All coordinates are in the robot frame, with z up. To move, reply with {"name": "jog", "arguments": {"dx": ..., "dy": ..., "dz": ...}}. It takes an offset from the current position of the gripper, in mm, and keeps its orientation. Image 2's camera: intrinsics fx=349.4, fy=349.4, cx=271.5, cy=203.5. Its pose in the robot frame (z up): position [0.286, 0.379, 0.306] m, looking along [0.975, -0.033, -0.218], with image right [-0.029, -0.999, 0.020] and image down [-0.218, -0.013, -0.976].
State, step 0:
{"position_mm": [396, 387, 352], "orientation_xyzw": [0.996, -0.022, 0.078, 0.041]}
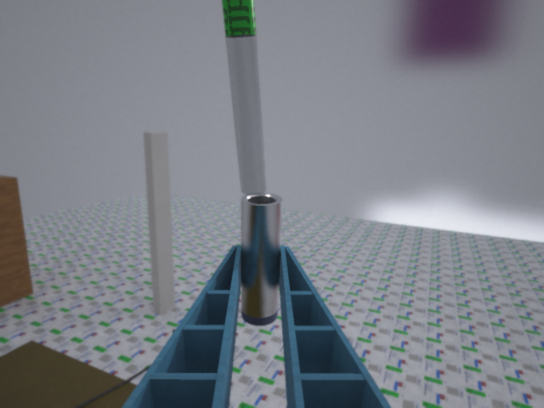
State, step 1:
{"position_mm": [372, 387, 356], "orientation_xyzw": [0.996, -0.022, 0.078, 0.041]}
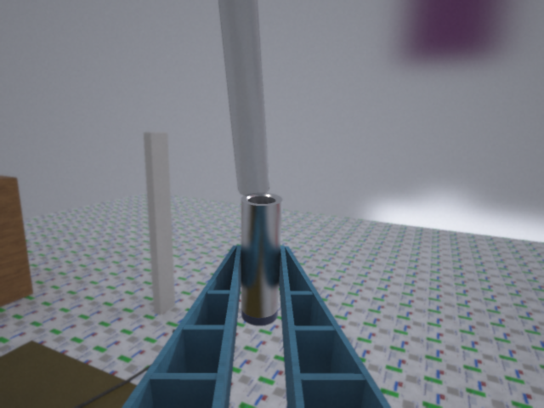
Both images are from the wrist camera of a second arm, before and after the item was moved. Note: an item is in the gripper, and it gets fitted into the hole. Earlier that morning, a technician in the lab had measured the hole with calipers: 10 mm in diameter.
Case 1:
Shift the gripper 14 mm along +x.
{"name": "jog", "arguments": {"dx": 14, "dy": 0, "dz": 0}}
